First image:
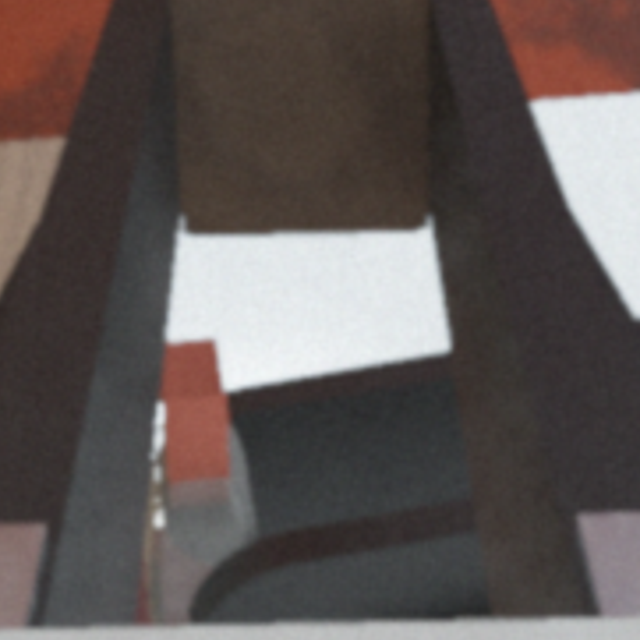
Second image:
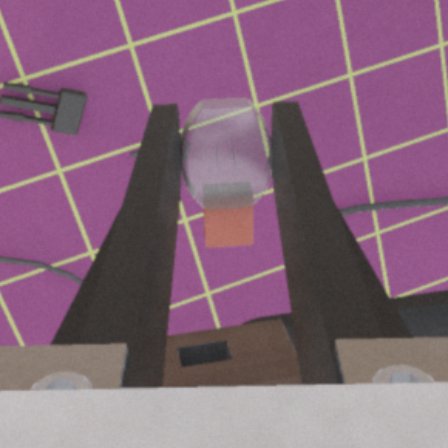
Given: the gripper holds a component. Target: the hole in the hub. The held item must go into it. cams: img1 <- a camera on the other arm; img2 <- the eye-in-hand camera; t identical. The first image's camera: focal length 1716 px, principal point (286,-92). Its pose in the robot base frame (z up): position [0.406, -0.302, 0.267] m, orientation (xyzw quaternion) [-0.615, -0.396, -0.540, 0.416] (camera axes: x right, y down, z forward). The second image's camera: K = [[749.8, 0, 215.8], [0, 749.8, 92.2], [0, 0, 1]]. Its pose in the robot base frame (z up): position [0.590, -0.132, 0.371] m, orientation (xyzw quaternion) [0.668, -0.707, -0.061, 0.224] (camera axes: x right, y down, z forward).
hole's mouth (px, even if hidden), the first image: (284,137)
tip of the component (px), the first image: (191,368)
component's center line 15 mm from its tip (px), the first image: (197,499)
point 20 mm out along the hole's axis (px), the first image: (289,320)
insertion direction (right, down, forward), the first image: [-0.02, -0.94, -0.34]
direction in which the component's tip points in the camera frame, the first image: [-0.02, -0.94, -0.34]
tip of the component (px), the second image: (228,239)
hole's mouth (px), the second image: (204,353)
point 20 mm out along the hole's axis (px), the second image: (201,268)
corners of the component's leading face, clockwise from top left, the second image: (205,234), (249,232), (252,245), (206,247)
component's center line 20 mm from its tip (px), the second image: (226,151)
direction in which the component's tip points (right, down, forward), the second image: [0.03, 0.95, 0.32]
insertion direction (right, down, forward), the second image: [0.03, 0.95, 0.32]
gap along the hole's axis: 20.1 mm
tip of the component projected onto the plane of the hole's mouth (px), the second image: (230,321)
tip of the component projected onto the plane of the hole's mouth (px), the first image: (182,178)
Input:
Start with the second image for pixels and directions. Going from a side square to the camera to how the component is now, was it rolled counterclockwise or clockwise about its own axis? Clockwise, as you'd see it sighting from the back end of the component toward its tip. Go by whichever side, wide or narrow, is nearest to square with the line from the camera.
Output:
counterclockwise
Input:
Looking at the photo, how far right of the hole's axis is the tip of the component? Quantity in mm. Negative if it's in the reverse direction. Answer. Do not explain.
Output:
+5.7
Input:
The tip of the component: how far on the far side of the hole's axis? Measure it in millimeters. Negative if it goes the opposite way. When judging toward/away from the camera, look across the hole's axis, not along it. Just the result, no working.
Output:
+10.4
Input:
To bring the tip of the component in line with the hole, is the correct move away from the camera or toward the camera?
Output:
toward
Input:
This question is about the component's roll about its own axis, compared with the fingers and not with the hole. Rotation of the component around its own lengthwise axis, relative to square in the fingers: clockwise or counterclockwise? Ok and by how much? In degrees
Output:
4° counterclockwise
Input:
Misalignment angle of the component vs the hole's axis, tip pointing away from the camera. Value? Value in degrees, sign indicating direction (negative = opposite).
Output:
0
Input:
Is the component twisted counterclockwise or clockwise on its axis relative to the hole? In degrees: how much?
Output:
7° clockwise
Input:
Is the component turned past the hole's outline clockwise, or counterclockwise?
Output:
clockwise
